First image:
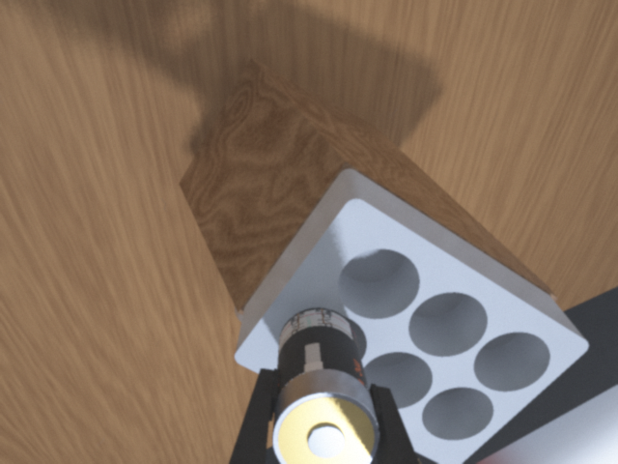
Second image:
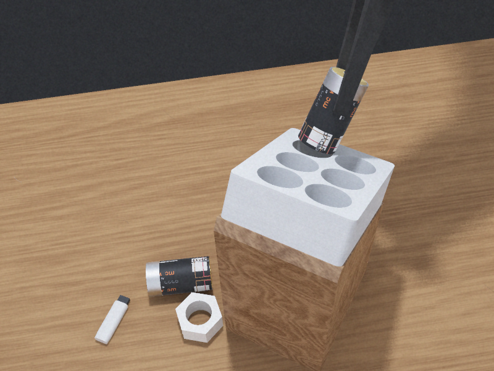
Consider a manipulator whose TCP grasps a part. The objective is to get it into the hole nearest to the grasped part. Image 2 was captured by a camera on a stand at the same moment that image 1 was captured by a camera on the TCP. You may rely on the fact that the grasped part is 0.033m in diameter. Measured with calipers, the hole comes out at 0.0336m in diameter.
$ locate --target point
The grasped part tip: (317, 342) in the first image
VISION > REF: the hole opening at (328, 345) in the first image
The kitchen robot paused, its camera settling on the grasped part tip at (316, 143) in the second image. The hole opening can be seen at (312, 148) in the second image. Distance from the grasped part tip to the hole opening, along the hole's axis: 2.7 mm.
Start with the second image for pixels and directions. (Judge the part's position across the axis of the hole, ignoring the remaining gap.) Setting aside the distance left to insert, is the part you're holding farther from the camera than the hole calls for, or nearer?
Farther

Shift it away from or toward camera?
Toward

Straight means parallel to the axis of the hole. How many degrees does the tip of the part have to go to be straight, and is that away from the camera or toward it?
2°, away from the camera

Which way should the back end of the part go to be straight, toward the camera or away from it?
Toward the camera, by 2°.

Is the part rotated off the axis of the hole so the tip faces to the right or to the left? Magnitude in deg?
left, 10°

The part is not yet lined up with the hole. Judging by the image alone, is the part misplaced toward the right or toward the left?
Toward the right

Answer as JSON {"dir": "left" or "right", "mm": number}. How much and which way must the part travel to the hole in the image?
{"dir": "left", "mm": 1.9}
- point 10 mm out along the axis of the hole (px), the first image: (329, 361)
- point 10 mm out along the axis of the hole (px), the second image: (315, 137)
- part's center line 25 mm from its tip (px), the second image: (329, 116)
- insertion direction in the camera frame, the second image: [-0.21, 0.88, 0.43]
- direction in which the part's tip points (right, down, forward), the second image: [-0.38, 0.83, 0.40]
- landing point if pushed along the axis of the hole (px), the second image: (315, 146)
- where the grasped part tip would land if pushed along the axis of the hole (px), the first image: (317, 338)

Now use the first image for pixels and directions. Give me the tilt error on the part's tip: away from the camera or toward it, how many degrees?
Away from the camera, 10°

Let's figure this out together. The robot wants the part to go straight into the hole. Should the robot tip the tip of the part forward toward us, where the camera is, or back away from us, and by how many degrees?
Forward toward us, 10 degrees.

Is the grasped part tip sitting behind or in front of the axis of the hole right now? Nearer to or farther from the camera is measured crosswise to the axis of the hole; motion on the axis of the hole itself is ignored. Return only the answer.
in front

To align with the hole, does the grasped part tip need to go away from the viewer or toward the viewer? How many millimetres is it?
away, 4.0 mm
